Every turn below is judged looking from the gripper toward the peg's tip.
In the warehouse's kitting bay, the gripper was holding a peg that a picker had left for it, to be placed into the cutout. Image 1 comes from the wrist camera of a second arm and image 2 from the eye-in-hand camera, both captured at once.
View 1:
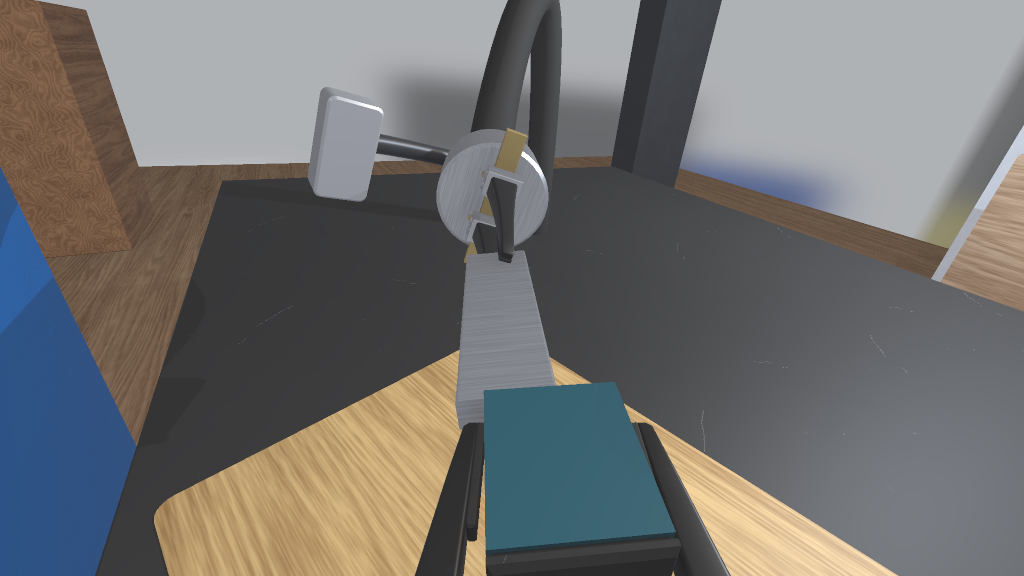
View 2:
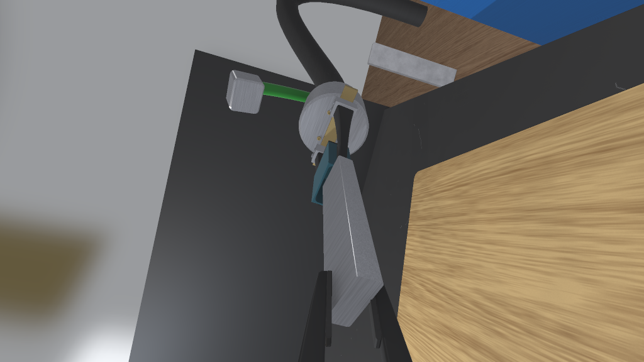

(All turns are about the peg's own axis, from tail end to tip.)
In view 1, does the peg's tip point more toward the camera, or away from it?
Toward
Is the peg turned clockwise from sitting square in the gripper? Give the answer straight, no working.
Yes
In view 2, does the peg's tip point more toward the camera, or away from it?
Away
